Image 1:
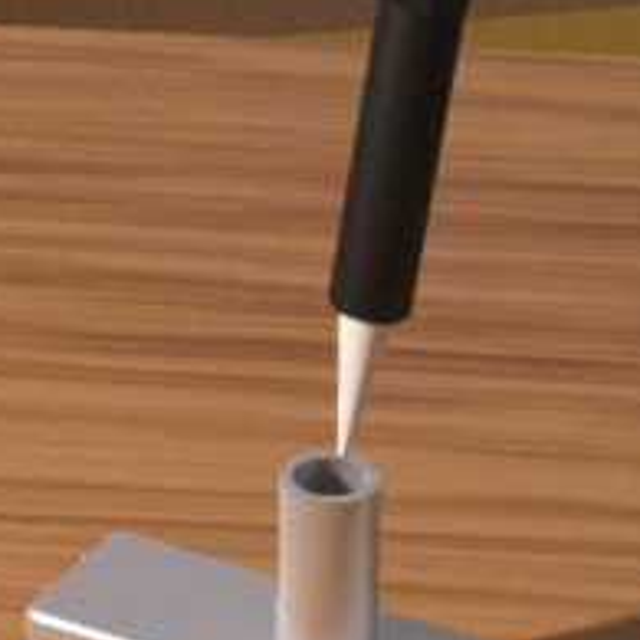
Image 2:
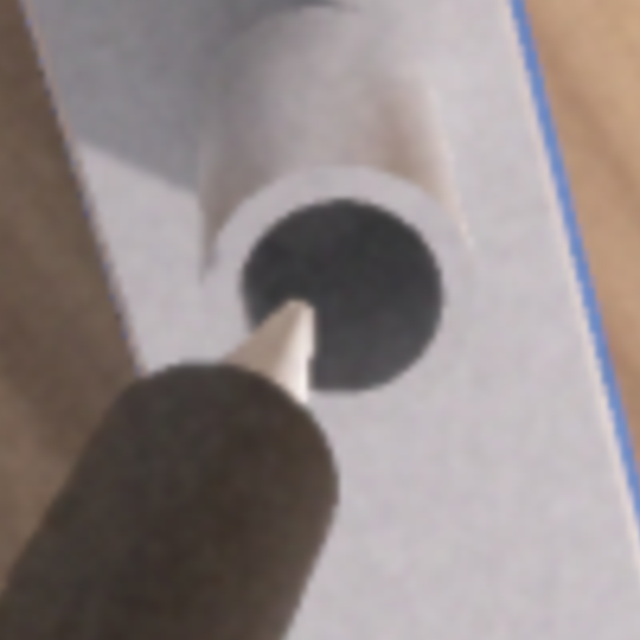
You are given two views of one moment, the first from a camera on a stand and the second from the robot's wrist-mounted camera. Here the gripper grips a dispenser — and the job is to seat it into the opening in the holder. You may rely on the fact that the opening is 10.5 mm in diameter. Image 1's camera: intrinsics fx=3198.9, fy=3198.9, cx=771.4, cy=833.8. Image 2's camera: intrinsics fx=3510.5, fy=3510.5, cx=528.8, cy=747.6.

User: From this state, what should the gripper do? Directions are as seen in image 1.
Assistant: Swing the dispenser's back end 8 deg left and 9 deg toward the camera, pivoting on its leading end. Shift the dispenser 2 mm left and 2 mm toward the camera. Then push it straight in.
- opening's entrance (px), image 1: (330, 476)
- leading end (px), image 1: (343, 454)
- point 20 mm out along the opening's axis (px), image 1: (333, 346)
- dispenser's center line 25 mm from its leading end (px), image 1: (373, 282)
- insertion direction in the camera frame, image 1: [-0.10, 0.80, 0.59]
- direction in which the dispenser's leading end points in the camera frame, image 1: [-0.22, 0.87, 0.44]
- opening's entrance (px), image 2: (340, 298)
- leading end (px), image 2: (296, 314)
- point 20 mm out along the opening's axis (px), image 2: (360, 450)
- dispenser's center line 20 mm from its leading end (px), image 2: (221, 465)
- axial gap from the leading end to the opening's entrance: 3 mm
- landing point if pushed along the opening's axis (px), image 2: (295, 297)
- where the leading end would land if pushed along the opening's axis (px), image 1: (342, 470)
